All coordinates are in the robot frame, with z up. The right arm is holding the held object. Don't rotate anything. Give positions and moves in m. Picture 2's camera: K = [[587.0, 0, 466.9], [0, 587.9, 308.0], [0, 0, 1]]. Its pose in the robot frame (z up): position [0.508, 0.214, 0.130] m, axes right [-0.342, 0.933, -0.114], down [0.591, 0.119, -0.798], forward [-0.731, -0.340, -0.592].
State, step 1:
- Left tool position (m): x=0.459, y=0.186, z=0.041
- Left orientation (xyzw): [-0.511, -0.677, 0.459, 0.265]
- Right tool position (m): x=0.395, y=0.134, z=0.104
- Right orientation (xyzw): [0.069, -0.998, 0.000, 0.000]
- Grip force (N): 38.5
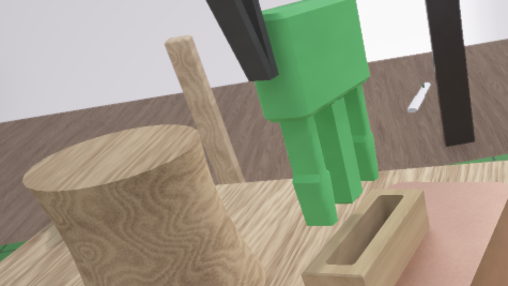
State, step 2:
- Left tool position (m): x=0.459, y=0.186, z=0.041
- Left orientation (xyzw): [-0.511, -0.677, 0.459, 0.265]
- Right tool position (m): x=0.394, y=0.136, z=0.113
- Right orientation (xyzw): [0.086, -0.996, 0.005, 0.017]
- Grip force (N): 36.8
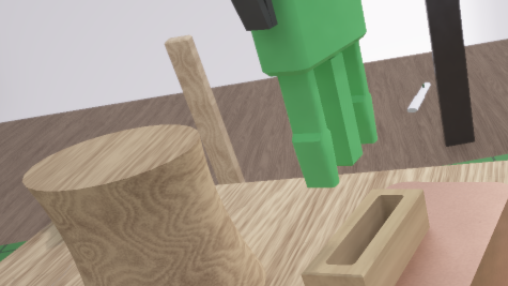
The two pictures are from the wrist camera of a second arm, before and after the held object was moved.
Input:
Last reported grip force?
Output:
36.8 N

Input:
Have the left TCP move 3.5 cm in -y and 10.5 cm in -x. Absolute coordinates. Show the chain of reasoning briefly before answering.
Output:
Now at x=0.459, y=0.186, z=0.041
Move by x=-0.105, y=-0.035, z=0.000
x: 0.459 - 0.105 = 0.354
y: 0.186 - 0.035 = 0.151
z: 0.041 + 0.000 = 0.041
Final answer: x=0.354, y=0.151, z=0.041
